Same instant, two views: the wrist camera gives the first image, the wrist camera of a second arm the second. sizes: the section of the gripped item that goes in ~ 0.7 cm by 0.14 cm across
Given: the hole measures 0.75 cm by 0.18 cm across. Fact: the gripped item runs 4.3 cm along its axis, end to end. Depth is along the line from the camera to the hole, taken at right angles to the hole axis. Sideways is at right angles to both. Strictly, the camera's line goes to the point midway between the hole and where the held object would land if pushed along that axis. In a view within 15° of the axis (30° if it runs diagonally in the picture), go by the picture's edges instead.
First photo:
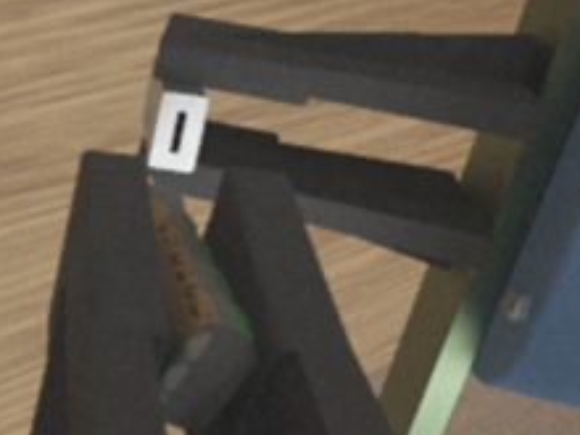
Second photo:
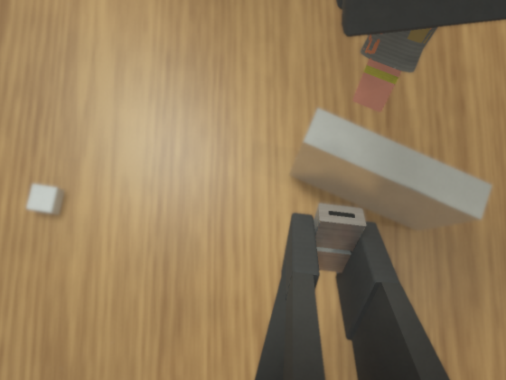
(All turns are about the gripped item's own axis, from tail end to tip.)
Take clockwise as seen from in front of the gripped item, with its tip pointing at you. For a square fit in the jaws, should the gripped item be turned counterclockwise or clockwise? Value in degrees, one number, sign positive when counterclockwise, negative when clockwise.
-21.7

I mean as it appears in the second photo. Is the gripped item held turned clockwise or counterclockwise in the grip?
Clockwise
